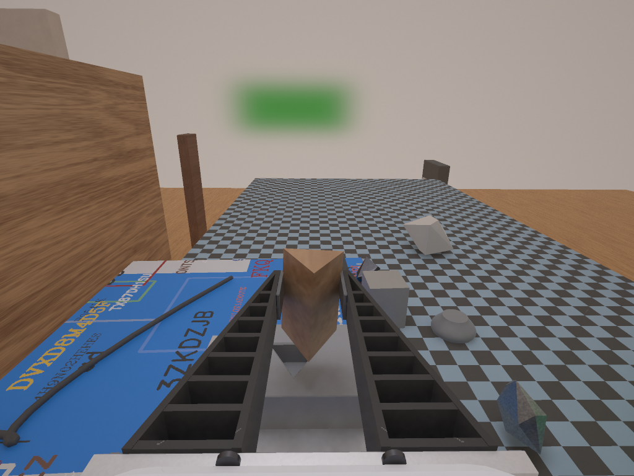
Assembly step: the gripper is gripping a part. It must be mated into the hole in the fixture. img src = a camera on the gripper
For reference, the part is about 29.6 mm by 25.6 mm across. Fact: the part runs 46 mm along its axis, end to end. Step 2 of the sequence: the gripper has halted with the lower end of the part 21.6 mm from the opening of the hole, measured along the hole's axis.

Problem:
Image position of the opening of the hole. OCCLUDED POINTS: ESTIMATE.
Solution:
[295, 353]
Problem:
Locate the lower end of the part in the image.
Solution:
[308, 338]
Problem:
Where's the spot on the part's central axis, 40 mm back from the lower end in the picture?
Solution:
[313, 268]
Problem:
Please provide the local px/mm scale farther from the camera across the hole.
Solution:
1.2
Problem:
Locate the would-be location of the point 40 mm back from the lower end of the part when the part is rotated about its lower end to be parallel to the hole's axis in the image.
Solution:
[308, 267]
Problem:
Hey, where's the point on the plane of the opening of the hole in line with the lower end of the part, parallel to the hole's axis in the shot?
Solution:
[308, 372]
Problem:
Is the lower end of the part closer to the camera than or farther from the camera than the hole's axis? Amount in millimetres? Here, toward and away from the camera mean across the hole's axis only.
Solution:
closer, 16 mm
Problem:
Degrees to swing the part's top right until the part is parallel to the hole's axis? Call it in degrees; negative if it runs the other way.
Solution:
-3
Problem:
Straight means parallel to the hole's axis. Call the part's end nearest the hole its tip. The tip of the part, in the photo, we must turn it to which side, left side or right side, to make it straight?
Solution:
right
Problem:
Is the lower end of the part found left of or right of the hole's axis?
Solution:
right
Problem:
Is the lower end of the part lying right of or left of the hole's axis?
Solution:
right
